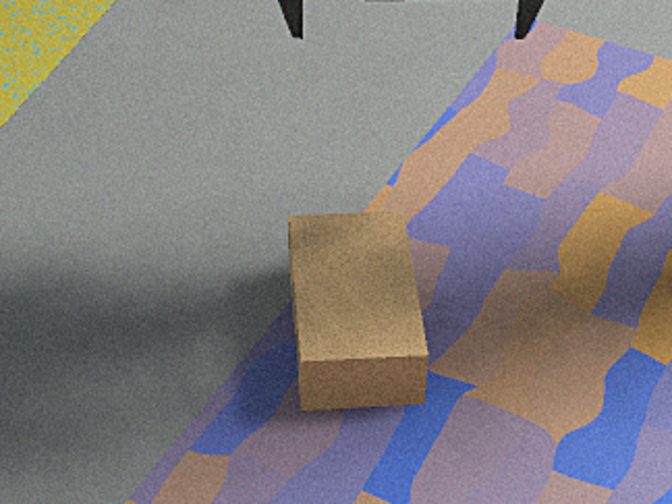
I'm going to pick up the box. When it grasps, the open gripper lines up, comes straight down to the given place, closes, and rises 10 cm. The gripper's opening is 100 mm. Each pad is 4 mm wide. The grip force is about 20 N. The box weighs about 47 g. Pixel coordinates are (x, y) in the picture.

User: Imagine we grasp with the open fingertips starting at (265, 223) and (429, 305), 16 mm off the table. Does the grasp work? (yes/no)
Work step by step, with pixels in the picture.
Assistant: Way in: clear.
The fingers overlap it by 17 mm from their tips.
They meet a corner or a slope.
That's too steep for friction to hold.
Answer: no
